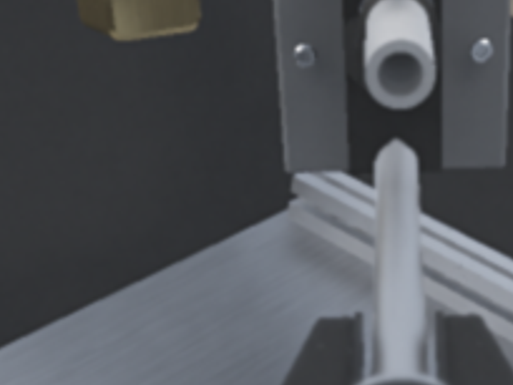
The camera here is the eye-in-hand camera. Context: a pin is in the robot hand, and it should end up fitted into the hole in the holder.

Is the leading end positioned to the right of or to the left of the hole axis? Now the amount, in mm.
1 mm left
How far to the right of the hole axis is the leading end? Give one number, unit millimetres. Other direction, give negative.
-1
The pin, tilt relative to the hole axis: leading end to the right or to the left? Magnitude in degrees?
1° right
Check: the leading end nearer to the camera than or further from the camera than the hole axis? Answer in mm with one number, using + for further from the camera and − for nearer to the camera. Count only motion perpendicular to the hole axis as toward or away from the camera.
5
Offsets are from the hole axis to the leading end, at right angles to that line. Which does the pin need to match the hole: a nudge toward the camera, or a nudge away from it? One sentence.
It needs a nudge toward the camera.
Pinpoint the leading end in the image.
[396, 141]
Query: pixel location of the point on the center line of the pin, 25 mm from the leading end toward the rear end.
[397, 214]
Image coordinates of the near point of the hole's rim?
[399, 51]
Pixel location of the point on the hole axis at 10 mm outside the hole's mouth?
[401, 95]
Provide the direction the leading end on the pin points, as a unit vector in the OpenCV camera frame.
[0.02, -0.57, 0.82]
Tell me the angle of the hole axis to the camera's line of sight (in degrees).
17
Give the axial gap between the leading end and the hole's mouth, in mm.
17
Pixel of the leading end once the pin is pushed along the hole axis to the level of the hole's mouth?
[394, 103]
